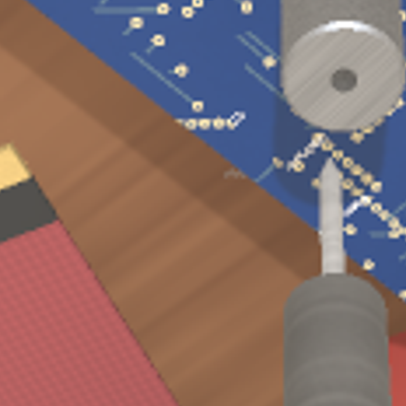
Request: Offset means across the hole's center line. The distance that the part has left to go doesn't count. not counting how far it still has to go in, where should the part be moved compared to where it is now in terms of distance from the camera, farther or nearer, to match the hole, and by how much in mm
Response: nearer, 3.1 mm

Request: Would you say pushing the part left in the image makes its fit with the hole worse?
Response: Yes
